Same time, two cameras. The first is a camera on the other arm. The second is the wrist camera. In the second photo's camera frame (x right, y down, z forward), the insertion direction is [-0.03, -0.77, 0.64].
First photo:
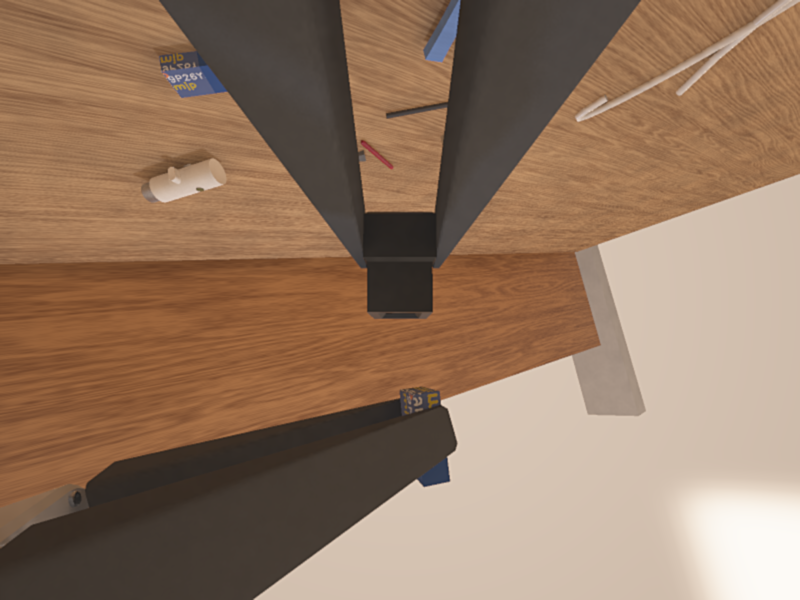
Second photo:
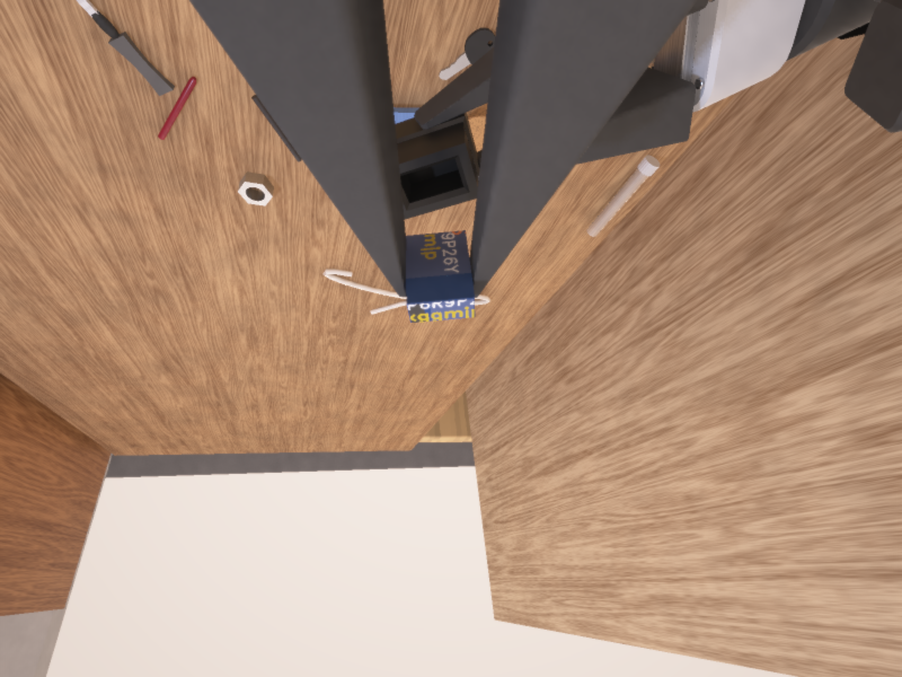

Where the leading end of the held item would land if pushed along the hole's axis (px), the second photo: [436, 199]
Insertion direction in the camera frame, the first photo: [0.00, -0.99, 0.12]
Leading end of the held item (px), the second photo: [436, 243]
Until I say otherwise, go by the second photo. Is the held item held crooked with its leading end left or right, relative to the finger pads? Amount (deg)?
4° left
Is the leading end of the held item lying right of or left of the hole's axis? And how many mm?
2 mm right
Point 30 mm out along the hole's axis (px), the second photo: [430, 226]
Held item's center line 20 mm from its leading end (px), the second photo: [439, 281]
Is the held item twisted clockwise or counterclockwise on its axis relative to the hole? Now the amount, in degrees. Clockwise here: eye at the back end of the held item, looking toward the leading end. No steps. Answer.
14° clockwise
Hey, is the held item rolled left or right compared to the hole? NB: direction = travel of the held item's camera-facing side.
Right
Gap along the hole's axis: 31 mm
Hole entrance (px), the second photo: [431, 184]
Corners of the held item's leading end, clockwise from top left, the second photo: [405, 235], [465, 229], [466, 250], [409, 255]
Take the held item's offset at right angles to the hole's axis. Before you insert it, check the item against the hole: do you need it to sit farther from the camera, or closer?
Closer
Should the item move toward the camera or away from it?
toward
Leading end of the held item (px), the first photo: [418, 389]
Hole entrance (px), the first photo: [400, 315]
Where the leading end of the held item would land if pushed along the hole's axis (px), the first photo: [417, 315]
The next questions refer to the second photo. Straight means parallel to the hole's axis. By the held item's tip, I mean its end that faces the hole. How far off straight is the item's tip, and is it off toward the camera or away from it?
6°, toward the camera
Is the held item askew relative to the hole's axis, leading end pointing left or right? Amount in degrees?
3° left
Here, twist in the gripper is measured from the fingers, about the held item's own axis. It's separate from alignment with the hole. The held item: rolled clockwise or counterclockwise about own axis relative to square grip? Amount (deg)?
5° counterclockwise
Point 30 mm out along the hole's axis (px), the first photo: [400, 387]
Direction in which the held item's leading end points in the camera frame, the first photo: [-0.11, -0.99, 0.13]
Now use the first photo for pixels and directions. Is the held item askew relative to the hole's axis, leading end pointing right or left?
Left
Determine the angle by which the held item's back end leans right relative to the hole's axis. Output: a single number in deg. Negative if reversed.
6
